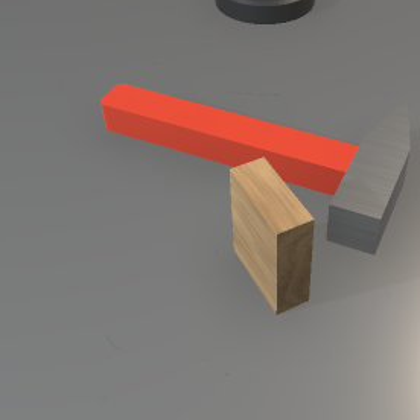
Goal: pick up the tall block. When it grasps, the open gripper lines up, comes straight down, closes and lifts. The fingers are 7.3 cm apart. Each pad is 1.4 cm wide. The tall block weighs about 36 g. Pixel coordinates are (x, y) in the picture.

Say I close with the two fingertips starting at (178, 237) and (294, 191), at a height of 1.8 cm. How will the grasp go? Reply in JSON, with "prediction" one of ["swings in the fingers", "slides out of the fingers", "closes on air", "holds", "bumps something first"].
{"prediction": "holds"}
